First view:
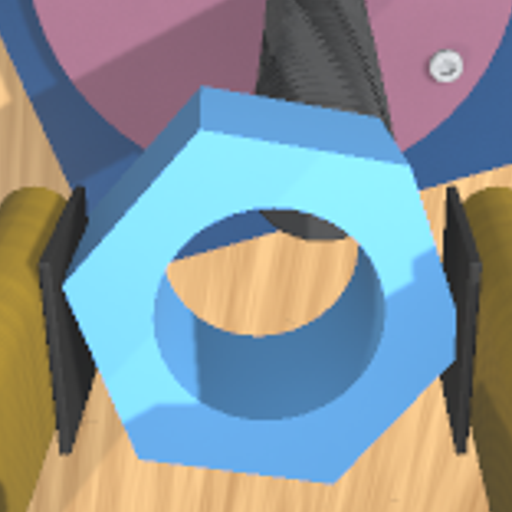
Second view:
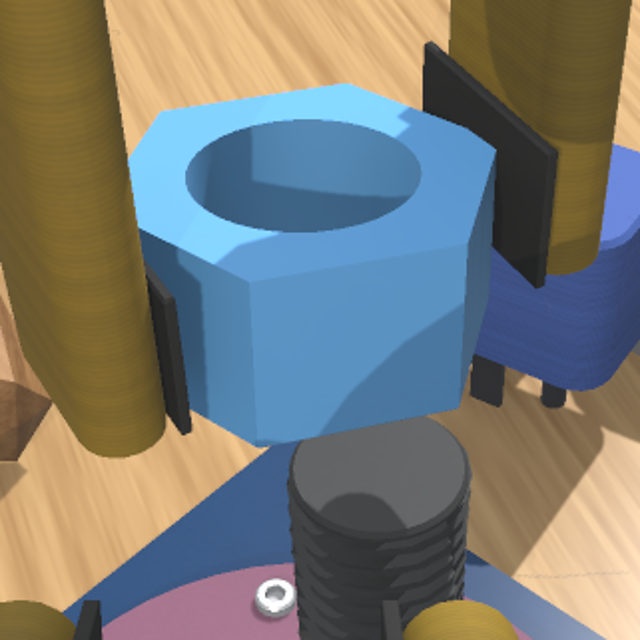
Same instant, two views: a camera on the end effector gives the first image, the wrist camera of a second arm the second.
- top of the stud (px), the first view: (322, 176)
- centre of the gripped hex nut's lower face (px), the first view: (261, 246)
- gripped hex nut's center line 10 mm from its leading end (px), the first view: (266, 285)
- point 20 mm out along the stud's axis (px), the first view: (325, 256)
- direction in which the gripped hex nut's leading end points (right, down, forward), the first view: [-0.09, -0.27, 0.96]
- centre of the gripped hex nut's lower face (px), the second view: (306, 334)
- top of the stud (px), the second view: (378, 467)
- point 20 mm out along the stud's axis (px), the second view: (377, 326)
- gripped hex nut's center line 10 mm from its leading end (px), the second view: (304, 242)
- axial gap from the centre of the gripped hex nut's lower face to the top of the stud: 20.9 mm
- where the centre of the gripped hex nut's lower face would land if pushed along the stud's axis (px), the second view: (314, 481)
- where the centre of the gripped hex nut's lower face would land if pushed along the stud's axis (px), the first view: (267, 164)
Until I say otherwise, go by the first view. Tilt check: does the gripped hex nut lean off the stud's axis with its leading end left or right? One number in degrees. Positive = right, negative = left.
-5
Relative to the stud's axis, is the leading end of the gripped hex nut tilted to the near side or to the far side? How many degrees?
7° to the far side
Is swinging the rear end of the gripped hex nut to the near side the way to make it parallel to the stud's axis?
no
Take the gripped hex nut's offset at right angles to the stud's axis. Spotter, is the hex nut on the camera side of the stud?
Yes
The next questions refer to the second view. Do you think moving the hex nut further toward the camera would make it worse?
Yes
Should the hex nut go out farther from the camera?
Yes
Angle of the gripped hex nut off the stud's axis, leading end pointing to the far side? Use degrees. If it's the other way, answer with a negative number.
-9
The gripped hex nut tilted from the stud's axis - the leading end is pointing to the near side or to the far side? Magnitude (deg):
9° to the near side
